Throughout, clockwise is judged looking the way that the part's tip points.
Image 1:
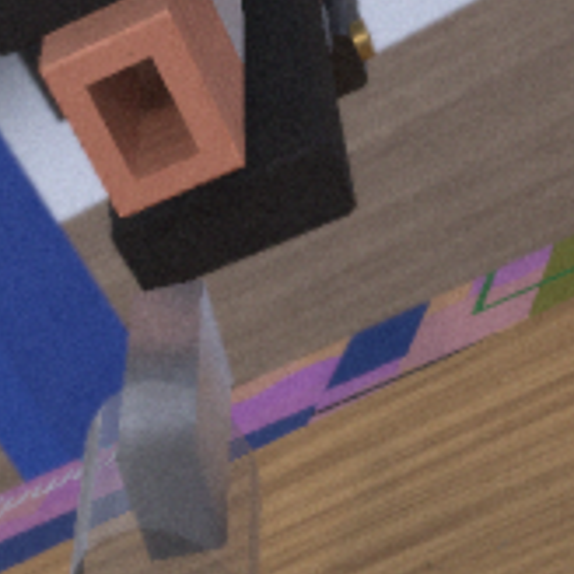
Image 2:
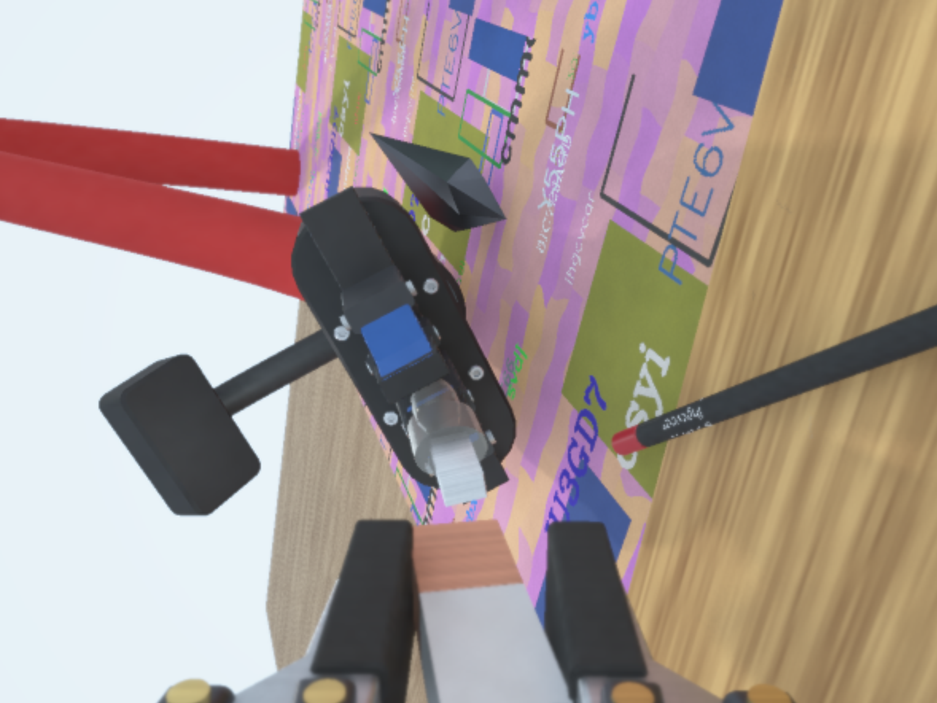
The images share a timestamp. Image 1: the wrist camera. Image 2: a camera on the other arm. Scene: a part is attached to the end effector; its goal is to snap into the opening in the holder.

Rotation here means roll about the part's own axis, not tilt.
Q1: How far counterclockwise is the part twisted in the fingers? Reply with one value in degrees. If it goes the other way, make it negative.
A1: 16.5
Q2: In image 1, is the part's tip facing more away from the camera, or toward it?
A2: Away
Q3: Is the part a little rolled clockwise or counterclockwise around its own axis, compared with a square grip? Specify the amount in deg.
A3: 16.5° counterclockwise
